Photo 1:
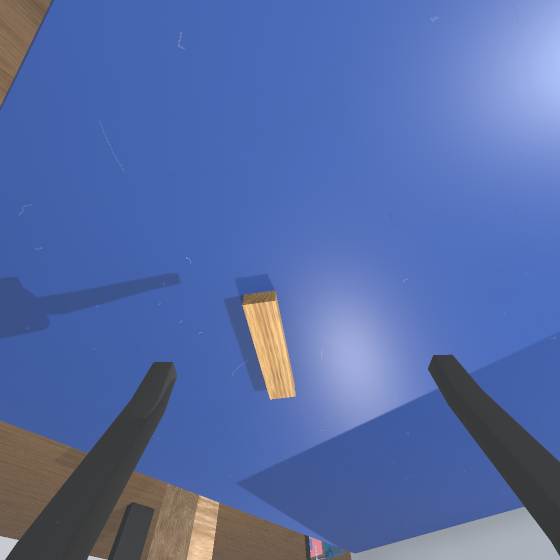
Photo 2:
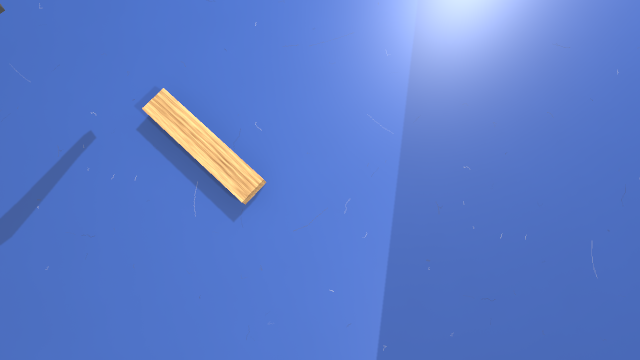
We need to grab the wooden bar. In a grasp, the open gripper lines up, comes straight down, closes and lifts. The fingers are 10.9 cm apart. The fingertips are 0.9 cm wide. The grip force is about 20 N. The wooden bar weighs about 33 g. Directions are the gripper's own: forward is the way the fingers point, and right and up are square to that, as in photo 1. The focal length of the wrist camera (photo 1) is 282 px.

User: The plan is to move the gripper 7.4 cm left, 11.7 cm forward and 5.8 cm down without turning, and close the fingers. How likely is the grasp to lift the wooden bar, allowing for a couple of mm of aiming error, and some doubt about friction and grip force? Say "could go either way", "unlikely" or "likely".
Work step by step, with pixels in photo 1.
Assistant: Open fingertips: (143, 308) and (267, 305)
Their height above the table: 0.5 cm
Way in: a finger hits the wooden bar at (267, 307).
Answer: unlikely

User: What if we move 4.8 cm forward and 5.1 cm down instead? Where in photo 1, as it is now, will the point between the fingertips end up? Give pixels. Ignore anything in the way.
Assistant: (294, 359)

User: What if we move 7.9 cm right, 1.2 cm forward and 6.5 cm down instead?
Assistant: (432, 421)

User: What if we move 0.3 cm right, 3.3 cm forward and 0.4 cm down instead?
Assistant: (303, 320)

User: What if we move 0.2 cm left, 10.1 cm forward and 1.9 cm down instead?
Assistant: (287, 277)
